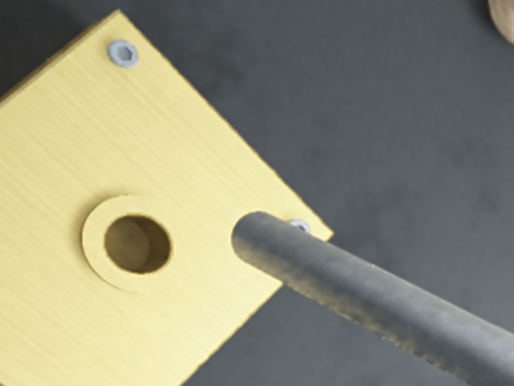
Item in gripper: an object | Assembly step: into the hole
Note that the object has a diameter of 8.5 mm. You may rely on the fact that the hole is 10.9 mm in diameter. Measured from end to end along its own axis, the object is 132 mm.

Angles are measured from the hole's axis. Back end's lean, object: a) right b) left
a
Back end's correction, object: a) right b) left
b
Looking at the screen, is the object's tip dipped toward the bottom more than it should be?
No
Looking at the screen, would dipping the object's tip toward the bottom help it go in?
Yes
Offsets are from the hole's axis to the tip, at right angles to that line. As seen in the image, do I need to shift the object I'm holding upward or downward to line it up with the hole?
downward
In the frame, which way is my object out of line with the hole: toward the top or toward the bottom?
top
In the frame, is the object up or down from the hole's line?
It's up from the line in the frame.
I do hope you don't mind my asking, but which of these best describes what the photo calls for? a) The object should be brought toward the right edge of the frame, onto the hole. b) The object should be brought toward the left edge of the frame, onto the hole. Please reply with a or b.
b
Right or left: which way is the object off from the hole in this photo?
It's off to the right.
